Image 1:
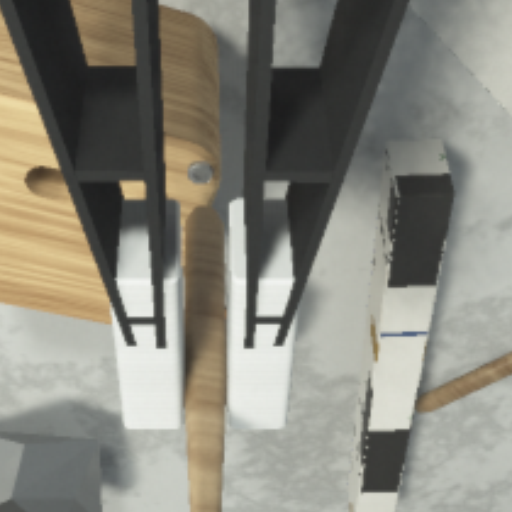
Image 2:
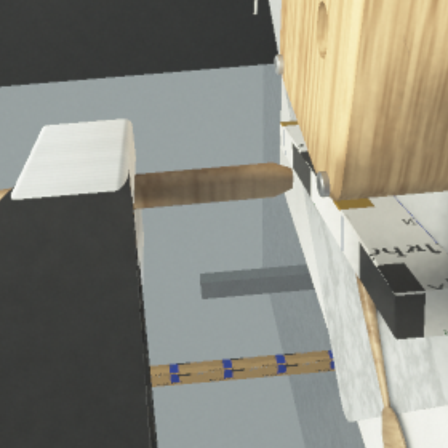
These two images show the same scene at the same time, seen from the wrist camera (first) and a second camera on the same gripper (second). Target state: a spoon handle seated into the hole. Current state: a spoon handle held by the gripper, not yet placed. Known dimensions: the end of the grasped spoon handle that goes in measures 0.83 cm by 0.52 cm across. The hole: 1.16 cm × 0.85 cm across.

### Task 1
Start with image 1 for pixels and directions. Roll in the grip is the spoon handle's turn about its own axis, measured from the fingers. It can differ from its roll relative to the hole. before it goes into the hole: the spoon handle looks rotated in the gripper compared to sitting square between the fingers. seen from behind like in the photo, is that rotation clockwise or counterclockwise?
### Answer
clockwise
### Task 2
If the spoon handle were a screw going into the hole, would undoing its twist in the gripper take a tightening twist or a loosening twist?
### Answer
It would take a loosening twist of 15 degrees.
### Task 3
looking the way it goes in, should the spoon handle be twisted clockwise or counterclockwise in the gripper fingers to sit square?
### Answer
counterclockwise
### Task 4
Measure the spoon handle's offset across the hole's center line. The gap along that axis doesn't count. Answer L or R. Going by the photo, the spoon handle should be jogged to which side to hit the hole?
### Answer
L
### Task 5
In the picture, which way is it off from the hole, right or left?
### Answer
right
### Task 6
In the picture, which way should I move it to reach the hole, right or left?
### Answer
left
